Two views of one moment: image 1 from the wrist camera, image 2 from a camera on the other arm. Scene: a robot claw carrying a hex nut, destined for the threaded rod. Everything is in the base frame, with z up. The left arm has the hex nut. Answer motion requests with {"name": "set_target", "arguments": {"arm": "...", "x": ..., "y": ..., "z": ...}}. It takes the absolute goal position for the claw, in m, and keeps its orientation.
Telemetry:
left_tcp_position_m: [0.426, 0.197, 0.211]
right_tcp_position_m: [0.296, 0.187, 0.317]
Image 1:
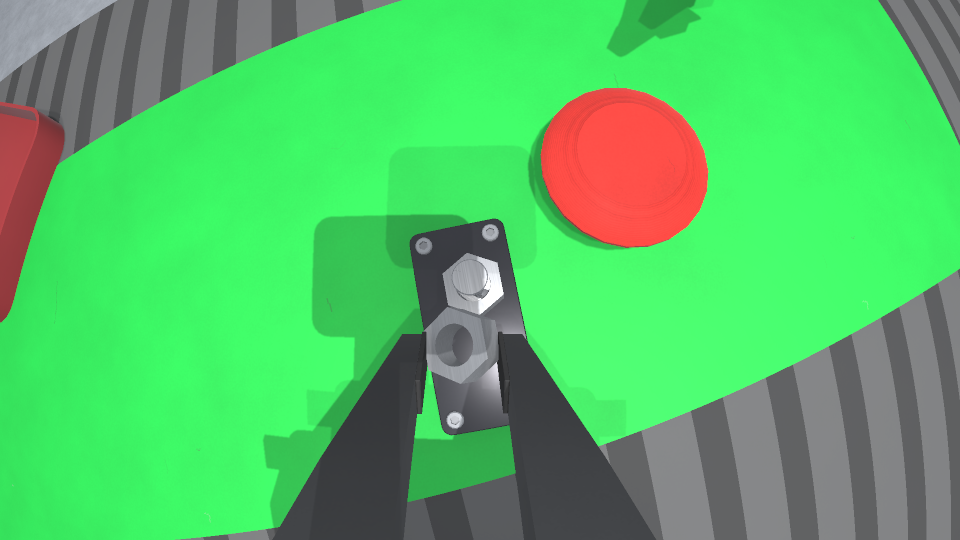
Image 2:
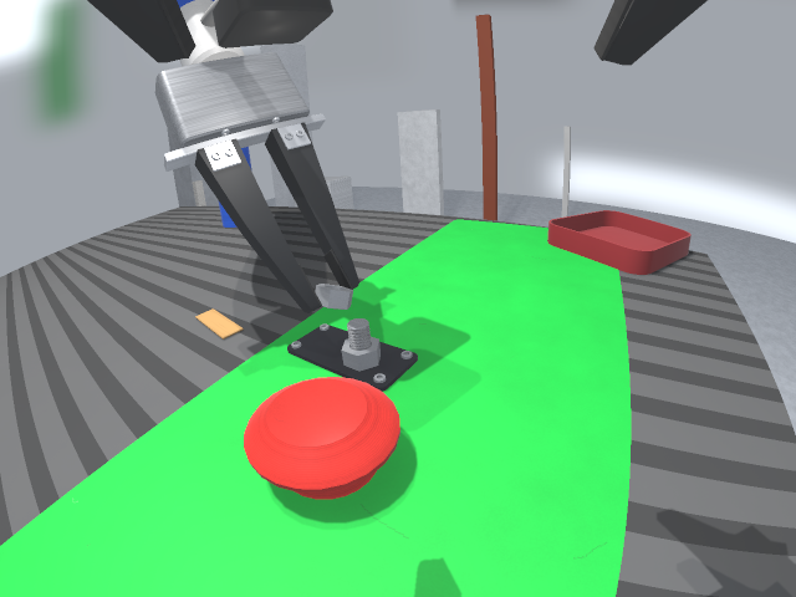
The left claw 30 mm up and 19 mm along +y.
{"name": "set_target", "arguments": {"arm": "left", "x": 0.426, "y": 0.216, "z": 0.241}}
